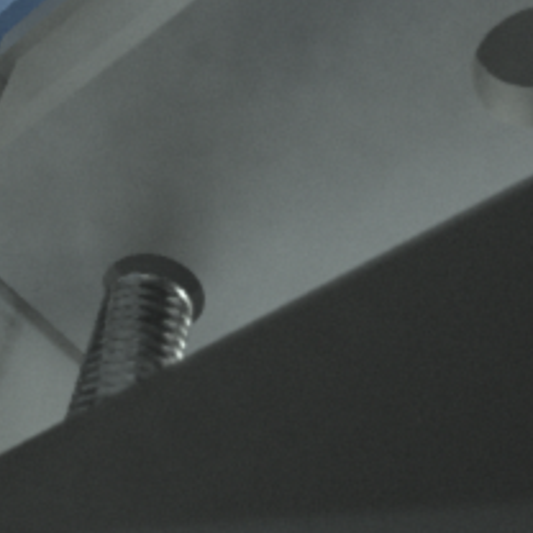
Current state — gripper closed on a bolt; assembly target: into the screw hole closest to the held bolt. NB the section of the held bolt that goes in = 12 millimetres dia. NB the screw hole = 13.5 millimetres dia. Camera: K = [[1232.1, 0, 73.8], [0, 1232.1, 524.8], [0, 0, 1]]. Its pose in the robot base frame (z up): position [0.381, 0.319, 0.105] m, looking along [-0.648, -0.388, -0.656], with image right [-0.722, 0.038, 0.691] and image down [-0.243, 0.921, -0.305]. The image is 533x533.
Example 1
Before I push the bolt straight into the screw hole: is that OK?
Yes. It's lined up and straight, so guide it straight in.
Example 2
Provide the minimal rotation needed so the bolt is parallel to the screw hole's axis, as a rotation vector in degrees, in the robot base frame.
[0, 0, 0]
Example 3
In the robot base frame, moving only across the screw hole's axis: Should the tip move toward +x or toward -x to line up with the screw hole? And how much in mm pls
-x, 0.1 mm
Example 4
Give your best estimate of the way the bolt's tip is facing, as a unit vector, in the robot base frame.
[-0.35, -0.94, 0.01]
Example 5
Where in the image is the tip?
(148, 306)
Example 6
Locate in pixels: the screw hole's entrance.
(152, 295)
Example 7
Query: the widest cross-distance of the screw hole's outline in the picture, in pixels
106 px
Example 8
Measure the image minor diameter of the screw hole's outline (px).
79 px
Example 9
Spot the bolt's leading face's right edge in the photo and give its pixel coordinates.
(192, 318)
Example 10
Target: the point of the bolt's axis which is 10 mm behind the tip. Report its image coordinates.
(132, 361)
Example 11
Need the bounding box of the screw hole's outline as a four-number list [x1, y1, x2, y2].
[101, 253, 204, 334]
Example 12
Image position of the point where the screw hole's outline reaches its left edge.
(101, 281)
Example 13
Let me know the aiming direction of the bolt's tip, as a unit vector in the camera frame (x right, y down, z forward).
[0.23, -0.78, 0.59]
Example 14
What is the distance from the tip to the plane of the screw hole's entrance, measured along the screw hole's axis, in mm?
2.2 mm
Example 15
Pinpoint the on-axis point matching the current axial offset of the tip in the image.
(149, 307)
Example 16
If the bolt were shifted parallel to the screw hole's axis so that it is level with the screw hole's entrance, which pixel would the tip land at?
(151, 294)
